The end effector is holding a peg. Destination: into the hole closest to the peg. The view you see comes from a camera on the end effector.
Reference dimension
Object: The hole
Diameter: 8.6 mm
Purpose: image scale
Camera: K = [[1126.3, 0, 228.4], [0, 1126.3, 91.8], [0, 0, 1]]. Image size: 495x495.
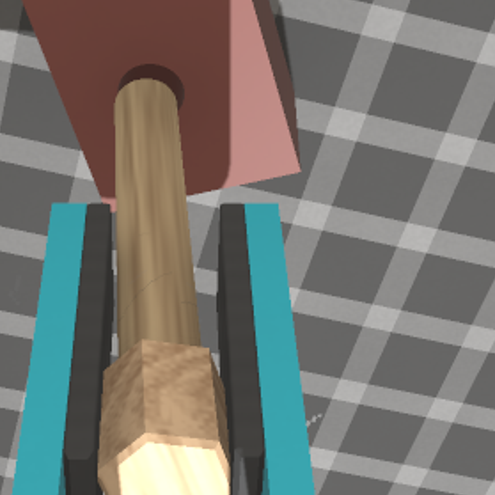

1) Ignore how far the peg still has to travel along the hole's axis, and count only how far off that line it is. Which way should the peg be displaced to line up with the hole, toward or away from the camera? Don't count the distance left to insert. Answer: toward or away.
toward

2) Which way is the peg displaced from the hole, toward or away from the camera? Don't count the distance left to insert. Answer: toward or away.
away

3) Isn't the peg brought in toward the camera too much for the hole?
No

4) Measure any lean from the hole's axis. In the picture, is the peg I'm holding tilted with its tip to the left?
Yes
